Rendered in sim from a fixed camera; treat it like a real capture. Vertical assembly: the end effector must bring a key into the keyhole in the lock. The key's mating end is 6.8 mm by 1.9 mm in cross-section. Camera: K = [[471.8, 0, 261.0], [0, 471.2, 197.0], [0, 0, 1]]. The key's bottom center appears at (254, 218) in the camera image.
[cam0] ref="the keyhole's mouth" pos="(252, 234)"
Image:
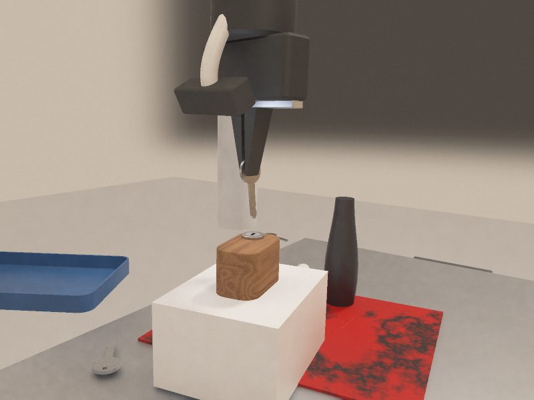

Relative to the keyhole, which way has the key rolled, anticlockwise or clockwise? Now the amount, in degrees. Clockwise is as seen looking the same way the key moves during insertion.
Unclear from this view: probably between 43.0° clockwise and 19.0° anticlockwise. I'd look again from closer, or from another side.
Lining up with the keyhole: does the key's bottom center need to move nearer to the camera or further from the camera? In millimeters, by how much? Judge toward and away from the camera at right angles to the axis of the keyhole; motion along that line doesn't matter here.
Hard to tell from this view: probably between 27 mm nearer and 13 mm nearer. I'd look again from closer, or from another side.
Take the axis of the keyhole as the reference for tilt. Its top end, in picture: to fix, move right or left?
right
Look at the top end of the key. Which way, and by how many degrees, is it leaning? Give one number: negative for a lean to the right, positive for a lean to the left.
+5.6°
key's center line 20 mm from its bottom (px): (252, 196)
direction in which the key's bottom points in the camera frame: [0.08, 0.99, 0.14]
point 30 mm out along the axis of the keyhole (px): (253, 200)
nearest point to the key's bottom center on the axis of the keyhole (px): (253, 223)
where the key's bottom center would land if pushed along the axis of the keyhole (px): (253, 228)
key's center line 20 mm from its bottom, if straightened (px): (254, 196)
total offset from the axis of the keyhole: 21 mm
